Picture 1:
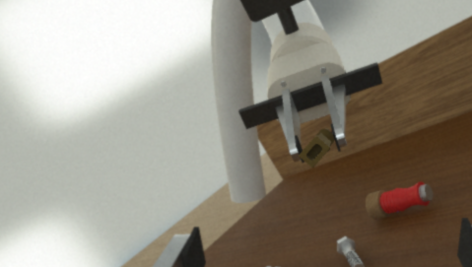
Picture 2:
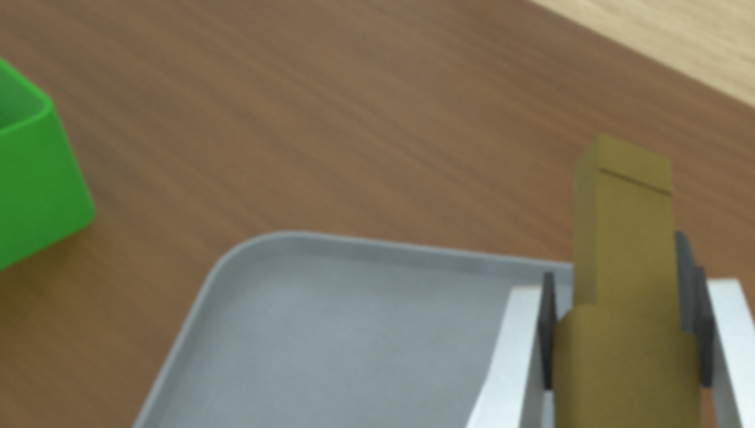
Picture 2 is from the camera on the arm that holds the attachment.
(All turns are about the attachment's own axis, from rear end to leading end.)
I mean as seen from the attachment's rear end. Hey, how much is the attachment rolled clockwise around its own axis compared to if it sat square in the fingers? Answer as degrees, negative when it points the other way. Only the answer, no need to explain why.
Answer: 31
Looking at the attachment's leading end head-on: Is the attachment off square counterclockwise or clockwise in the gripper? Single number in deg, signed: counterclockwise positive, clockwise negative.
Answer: 31
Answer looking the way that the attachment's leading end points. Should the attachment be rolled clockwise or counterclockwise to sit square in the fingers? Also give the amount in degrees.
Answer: 31° counterclockwise
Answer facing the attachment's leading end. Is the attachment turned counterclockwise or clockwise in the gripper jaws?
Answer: Counterclockwise
